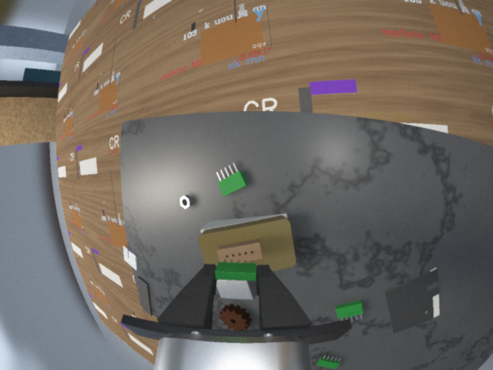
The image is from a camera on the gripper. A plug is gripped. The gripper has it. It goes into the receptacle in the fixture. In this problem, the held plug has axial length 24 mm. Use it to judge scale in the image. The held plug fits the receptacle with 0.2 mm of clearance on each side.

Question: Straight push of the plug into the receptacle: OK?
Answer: No. Roll the plug 12° counterclockwise, as seen from its back end. Then push it straight in.

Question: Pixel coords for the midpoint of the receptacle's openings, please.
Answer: x=239, y=254

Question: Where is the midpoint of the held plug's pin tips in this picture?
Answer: x=238, y=260

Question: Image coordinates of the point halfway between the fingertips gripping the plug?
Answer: x=236, y=269

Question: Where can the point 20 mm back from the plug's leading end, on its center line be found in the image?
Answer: x=236, y=273

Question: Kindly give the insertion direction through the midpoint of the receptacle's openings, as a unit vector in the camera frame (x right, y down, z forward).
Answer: [0.02, -0.07, 1.00]

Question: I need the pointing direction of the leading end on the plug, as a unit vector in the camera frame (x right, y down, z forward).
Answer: [0.05, -0.08, 1.00]

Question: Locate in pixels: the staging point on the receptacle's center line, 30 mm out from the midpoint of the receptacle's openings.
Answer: x=237, y=272

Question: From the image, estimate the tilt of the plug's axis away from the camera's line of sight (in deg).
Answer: 26°

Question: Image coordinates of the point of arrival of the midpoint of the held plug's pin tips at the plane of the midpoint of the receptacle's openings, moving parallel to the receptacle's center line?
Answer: x=239, y=254

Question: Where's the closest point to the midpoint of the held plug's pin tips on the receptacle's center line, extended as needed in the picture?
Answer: x=238, y=260
